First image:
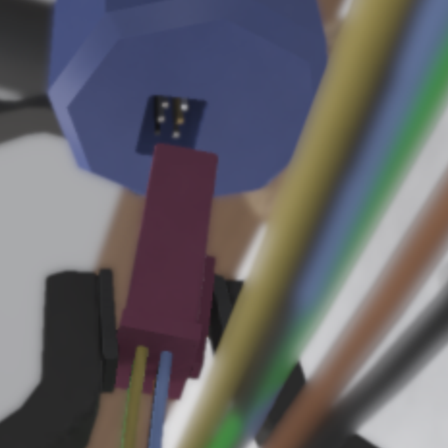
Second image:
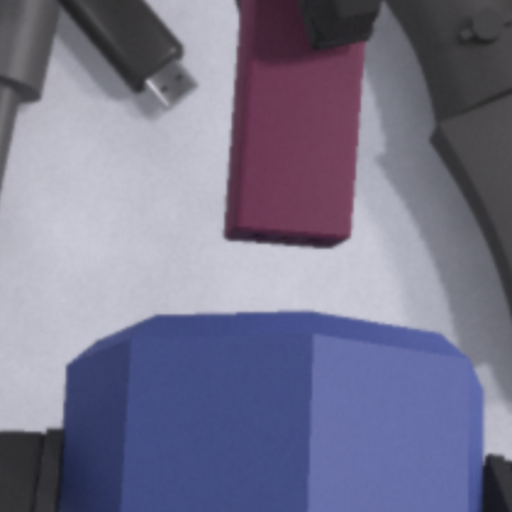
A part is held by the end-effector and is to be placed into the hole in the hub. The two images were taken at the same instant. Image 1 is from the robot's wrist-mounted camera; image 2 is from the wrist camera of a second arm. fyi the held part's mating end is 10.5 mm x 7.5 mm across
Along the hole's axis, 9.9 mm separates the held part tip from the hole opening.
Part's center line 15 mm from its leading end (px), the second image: x=297, y=74
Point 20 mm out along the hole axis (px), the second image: x=306, y=132
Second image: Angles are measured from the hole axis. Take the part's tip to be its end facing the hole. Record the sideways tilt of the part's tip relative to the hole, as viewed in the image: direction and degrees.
Left, 2.1°
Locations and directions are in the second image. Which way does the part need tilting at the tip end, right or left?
Right
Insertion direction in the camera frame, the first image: [0.04, -0.76, 0.64]
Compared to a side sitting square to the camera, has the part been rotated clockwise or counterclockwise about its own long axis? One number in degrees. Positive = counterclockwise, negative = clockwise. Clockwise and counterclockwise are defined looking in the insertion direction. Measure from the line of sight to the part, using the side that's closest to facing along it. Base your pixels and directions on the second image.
+10.8
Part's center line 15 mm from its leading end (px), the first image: x=165, y=274
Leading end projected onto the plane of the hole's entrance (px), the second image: x=281, y=347
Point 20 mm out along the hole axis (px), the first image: x=177, y=250
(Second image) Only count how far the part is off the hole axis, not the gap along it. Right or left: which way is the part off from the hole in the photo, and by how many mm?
Left, 2 mm
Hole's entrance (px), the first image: x=171, y=128
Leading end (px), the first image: x=180, y=177
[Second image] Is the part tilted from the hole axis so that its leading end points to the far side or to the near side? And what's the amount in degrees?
Far side, 8.7°
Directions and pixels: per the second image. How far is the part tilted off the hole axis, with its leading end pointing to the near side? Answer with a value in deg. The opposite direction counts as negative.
-8.7
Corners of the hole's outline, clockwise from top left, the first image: x=149, y=93, x=210, y=100, x=191, y=160, x=134, y=154
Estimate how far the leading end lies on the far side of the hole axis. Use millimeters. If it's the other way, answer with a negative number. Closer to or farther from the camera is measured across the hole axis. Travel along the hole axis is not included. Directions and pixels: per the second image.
0
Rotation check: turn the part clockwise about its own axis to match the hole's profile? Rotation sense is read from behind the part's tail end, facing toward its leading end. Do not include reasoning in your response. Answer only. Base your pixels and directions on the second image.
Yes
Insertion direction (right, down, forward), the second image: [-0.06, 0.98, -0.17]
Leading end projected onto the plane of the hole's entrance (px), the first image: x=177, y=120
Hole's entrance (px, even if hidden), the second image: x=299, y=347
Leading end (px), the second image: x=285, y=240
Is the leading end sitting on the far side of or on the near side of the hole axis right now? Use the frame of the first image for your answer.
Near side
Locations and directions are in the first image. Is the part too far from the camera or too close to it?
Too close to the camera, by 1 mm.
